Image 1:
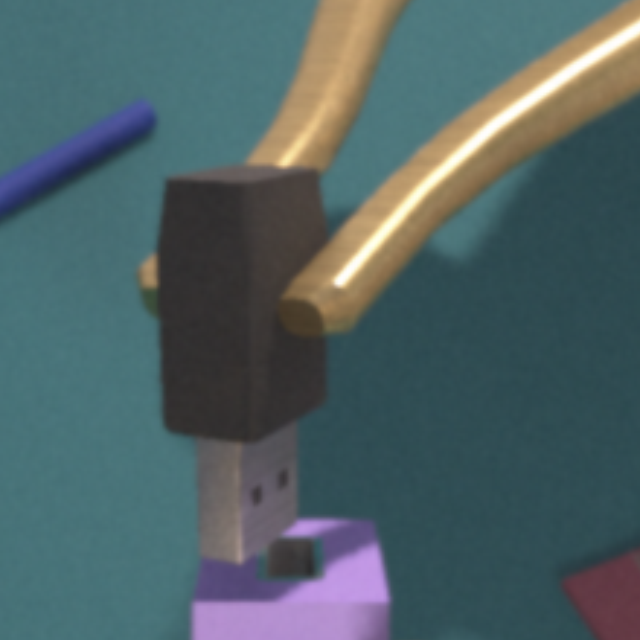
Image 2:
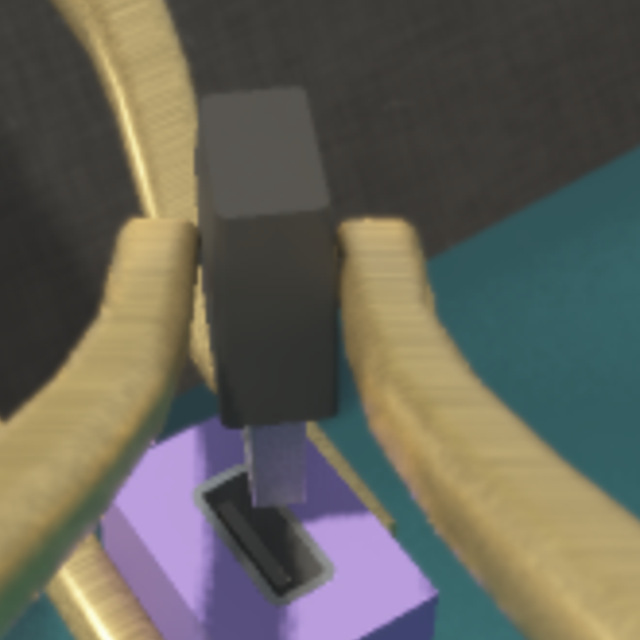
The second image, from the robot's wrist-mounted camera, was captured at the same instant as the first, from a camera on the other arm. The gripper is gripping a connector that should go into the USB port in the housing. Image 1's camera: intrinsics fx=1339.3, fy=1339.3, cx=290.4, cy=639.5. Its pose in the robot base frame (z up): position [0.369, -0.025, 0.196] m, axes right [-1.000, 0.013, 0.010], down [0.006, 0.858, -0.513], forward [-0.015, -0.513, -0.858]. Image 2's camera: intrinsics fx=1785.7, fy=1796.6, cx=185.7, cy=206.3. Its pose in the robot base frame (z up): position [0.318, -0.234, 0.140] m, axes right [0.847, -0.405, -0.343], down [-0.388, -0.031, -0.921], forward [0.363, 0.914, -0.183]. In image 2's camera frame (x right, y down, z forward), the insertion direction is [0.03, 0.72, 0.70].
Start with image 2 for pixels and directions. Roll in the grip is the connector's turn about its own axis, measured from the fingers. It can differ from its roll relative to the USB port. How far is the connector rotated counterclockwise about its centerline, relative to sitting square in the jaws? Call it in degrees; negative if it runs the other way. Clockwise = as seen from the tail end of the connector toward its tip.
7
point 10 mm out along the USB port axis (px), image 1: (290, 459)
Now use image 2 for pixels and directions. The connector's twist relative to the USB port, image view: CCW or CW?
CW
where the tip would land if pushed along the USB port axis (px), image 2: (271, 474)
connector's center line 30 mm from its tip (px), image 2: (263, 185)
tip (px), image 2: (271, 451)
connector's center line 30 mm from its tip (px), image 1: (244, 213)
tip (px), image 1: (249, 541)
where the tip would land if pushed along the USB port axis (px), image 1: (250, 573)
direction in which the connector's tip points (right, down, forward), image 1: [0.00, 0.91, 0.42]
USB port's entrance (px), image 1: (290, 558)
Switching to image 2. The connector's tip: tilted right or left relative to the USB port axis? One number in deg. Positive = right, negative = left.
1
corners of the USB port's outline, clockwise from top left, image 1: (267, 539), (313, 539), (316, 578), (265, 578)
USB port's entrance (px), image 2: (262, 532)
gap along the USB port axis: 3.2 mm
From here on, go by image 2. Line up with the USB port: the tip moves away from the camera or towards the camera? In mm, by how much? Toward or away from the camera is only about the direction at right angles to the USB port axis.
towards, 6.0 mm
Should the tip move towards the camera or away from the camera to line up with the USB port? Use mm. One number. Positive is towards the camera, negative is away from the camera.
6.0
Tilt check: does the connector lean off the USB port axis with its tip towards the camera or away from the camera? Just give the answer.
towards
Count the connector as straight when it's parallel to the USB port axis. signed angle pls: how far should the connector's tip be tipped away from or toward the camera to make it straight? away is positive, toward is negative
+2°
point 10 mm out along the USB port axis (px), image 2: (262, 458)
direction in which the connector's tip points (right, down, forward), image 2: [0.05, 0.74, 0.67]
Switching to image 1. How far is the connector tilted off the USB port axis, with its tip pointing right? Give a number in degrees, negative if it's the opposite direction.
0
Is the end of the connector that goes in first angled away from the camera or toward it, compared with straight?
away
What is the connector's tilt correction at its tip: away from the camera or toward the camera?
The tip needs 2° toward the camera.
